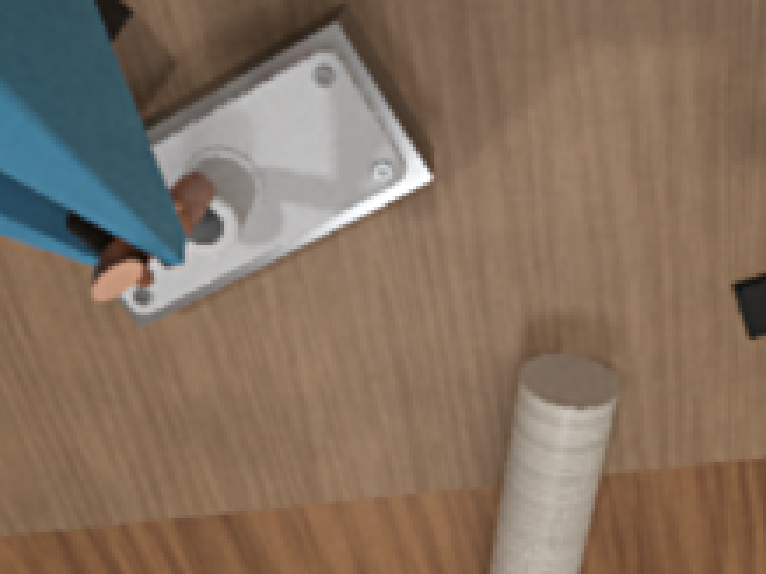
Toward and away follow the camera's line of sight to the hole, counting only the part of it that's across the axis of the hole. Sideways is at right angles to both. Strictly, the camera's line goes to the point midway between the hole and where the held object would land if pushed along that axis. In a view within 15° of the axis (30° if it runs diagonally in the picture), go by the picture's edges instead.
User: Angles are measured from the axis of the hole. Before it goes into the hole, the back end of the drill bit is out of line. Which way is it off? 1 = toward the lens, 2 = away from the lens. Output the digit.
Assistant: 1
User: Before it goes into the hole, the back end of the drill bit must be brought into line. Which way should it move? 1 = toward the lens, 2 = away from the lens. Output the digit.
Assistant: 2
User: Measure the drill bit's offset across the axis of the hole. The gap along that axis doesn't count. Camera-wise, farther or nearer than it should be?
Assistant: Nearer
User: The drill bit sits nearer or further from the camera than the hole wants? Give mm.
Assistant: Nearer, 12 mm.
